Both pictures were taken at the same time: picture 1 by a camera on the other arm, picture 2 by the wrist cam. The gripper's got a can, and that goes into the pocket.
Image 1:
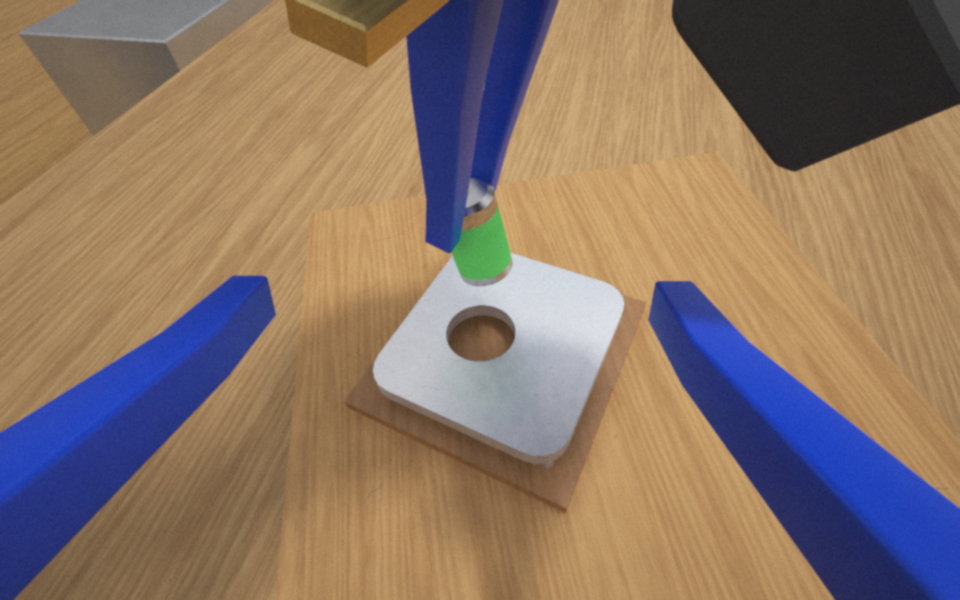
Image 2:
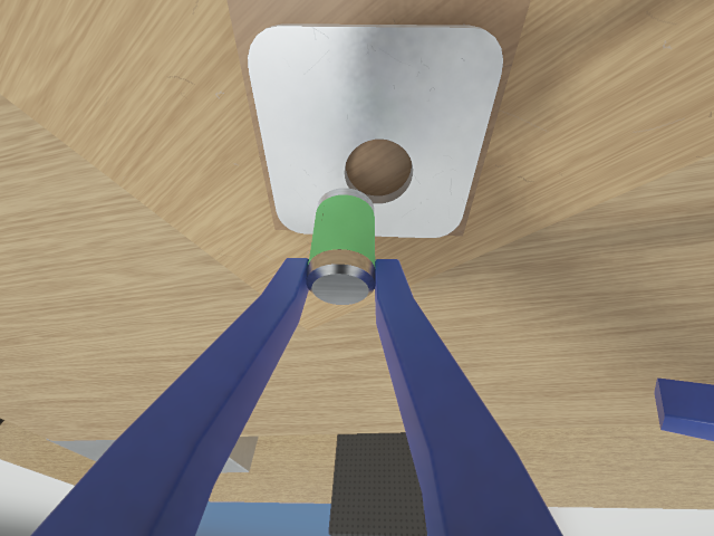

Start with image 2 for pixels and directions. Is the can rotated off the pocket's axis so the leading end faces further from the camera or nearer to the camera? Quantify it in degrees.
11° nearer

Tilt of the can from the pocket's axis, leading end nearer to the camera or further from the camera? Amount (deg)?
11° nearer

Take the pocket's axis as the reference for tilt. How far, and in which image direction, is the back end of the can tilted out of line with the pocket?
2° to the right

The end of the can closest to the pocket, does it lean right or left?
It leans left.

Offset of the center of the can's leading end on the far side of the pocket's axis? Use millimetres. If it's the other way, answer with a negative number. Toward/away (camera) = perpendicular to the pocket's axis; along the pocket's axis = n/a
2.2

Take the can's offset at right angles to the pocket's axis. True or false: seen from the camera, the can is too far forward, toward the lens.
False
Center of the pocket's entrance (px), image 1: [480, 332]
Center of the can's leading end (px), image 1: [487, 270]
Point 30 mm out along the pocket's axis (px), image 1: [475, 284]
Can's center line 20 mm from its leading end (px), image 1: [475, 232]
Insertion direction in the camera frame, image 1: [0.06, 0.64, 0.76]
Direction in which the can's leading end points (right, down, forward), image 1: [0.24, 0.67, 0.70]
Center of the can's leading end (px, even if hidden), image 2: [345, 207]
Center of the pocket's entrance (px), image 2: [378, 173]
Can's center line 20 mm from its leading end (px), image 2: [343, 247]
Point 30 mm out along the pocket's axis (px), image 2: [378, 211]
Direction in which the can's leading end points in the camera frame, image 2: [0.03, -0.81, 0.59]
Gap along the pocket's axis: 25.4 mm
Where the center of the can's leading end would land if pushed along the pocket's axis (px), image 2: [350, 176]
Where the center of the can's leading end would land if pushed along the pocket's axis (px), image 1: [490, 310]

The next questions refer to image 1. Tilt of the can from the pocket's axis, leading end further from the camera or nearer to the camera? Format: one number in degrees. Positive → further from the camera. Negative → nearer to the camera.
-4

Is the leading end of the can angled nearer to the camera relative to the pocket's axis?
Yes
